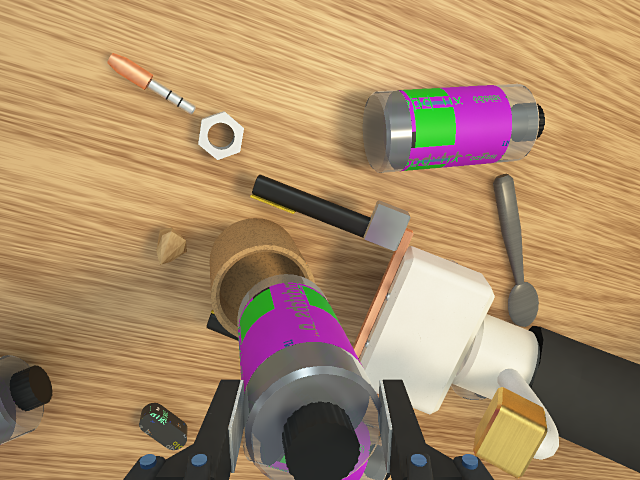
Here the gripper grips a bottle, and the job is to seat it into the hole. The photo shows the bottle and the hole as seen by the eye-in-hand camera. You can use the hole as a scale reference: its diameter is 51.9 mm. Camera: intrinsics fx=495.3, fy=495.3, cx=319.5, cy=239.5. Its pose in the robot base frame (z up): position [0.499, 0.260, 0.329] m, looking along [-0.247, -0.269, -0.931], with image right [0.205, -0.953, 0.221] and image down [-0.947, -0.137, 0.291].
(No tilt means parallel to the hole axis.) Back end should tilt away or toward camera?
away
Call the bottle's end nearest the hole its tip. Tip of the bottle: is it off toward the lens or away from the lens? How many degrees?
Away from the lens, 2.3°
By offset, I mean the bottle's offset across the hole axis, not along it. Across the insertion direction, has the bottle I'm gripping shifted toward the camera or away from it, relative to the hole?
It has shifted away from the camera.
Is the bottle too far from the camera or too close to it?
Too far from the camera, by 5.9 mm.
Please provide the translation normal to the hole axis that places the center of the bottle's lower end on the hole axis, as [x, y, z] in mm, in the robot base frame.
[2.3, 8.5, 0.0]
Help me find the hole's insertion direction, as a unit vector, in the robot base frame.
[0.00, 0.00, -1.00]
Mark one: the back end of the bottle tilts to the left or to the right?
left
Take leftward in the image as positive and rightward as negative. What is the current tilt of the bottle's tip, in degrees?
-1.5°
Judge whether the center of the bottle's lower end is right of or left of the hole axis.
Right
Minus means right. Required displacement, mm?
6.6 mm
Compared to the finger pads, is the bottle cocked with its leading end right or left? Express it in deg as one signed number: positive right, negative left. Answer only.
-10.7
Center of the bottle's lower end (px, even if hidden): (283, 316)
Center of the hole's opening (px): (264, 295)
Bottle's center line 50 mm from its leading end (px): (296, 361)
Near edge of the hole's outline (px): (251, 255)
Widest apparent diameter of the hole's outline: 89 px
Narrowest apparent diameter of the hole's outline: 80 px
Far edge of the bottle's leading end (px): (295, 352)
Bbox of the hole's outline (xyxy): [219, 253, 307, 334]
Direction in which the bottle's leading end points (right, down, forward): [-0.19, -0.26, 0.95]
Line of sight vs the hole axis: 24.2 deg
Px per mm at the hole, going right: 1.7
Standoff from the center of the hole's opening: 22.4 mm
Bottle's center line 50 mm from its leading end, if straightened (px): (300, 364)
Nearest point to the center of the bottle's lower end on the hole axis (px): (269, 311)
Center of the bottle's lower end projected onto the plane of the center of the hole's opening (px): (278, 300)
